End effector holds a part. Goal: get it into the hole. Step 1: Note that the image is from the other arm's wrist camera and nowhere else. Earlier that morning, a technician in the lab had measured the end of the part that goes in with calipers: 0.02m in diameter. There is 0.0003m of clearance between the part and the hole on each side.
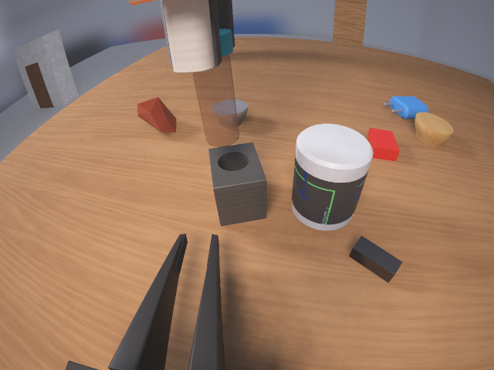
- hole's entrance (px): (233, 161)
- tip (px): (223, 138)
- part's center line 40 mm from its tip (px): (212, 76)
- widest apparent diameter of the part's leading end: 30 px
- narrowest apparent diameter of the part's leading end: 16 px
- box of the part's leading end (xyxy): [208, 130, 238, 147]
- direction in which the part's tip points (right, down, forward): [0.07, 0.71, 0.70]
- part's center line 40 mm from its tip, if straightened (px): (215, 74)
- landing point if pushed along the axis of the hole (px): (226, 164)

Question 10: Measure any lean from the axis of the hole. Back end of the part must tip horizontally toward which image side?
Right

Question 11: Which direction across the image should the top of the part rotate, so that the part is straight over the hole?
Right

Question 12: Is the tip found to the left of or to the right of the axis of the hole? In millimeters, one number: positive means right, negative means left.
-4.8

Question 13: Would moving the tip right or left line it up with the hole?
right

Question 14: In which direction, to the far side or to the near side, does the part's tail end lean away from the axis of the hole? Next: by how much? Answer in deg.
near side, 2°

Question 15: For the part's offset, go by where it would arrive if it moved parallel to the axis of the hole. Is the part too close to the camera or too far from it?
Too close
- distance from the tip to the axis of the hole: 5.4 mm
